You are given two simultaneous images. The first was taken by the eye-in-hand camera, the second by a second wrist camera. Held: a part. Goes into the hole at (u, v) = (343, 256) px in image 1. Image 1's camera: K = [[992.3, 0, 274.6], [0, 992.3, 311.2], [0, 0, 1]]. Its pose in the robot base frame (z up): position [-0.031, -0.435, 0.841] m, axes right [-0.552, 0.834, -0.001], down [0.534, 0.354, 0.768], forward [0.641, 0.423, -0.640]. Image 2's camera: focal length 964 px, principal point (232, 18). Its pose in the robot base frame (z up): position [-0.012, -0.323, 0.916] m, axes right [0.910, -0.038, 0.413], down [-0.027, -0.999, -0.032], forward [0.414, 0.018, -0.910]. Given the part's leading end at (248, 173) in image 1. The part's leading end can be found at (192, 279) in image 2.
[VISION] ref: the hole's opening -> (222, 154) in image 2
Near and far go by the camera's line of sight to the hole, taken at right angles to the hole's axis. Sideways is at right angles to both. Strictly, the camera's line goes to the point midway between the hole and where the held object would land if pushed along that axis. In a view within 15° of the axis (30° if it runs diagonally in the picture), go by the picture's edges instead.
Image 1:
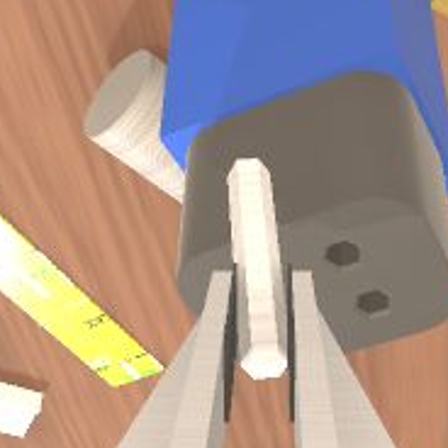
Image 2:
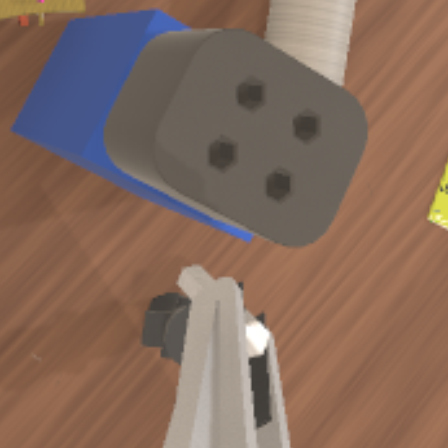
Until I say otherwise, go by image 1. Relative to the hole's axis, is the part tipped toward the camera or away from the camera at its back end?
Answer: Toward
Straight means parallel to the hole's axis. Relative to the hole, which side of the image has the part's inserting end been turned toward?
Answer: Left
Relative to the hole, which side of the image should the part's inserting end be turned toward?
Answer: Right
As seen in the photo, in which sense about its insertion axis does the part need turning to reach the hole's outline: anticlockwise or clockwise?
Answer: anticlockwise
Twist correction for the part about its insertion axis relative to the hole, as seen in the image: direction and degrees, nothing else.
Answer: counterclockwise 23°
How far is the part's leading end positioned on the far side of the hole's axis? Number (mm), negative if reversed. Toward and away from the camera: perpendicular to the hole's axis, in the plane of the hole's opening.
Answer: -23
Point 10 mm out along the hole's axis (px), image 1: (346, 297)
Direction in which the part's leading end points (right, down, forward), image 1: [-0.07, -0.68, 0.73]
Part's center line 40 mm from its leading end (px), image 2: (244, 332)
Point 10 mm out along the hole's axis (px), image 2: (241, 158)
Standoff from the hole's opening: 2 mm
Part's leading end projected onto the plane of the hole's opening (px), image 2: (189, 277)
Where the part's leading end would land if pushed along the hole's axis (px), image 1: (248, 166)
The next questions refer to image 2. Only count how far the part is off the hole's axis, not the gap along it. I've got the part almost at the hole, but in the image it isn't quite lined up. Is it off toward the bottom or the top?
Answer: bottom
